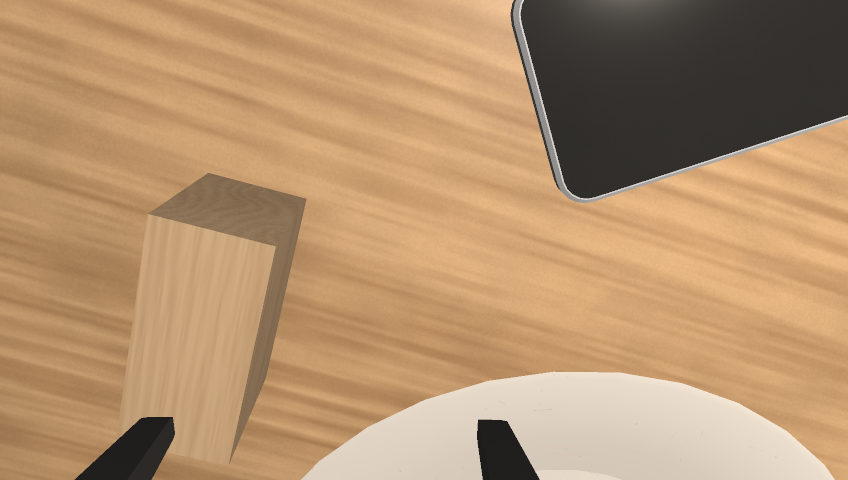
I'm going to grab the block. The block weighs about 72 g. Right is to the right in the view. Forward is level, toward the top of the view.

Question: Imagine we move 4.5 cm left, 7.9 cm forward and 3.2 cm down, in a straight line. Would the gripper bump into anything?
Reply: No
